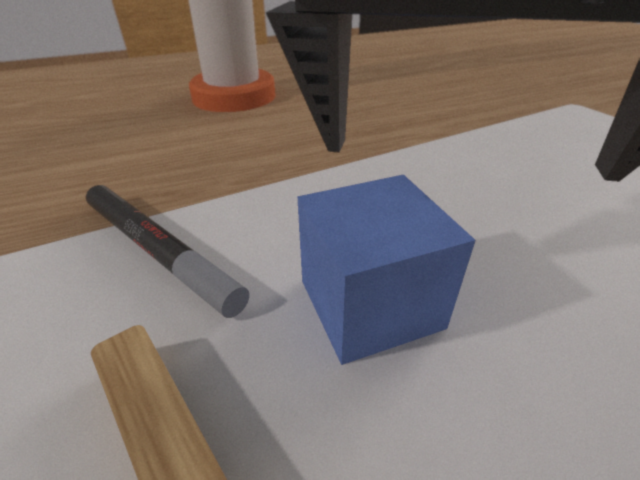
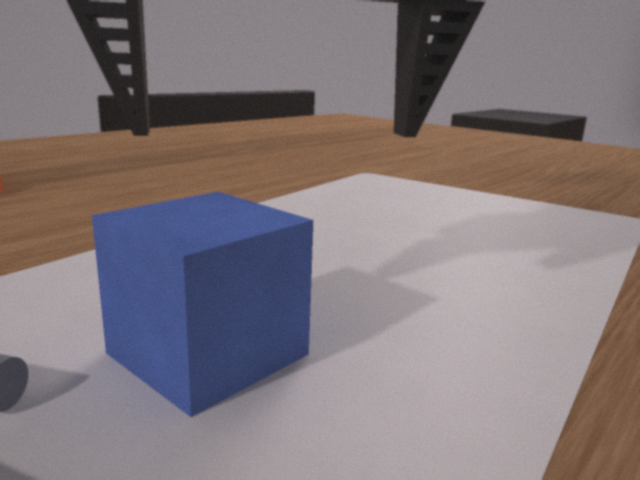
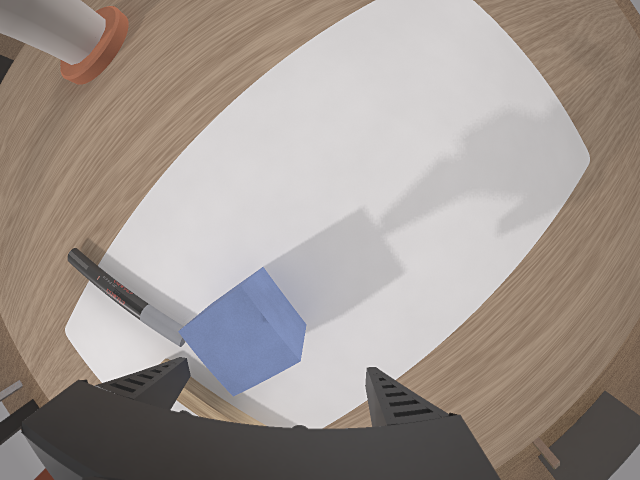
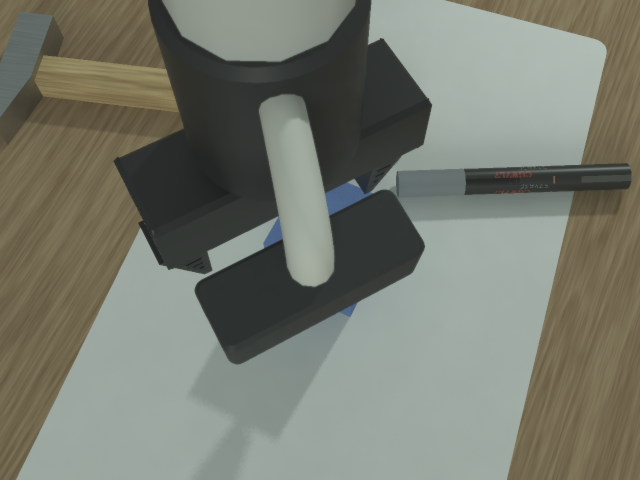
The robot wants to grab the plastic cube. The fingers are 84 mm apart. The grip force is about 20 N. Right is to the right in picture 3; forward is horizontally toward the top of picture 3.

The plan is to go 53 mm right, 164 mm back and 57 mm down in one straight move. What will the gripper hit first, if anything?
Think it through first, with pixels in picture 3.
Path of the gripper's tip: [272, 376] to [355, 477]
Height above the table: 80 mm to 23 mm
Nothing is in the way.
Answer: Nothing
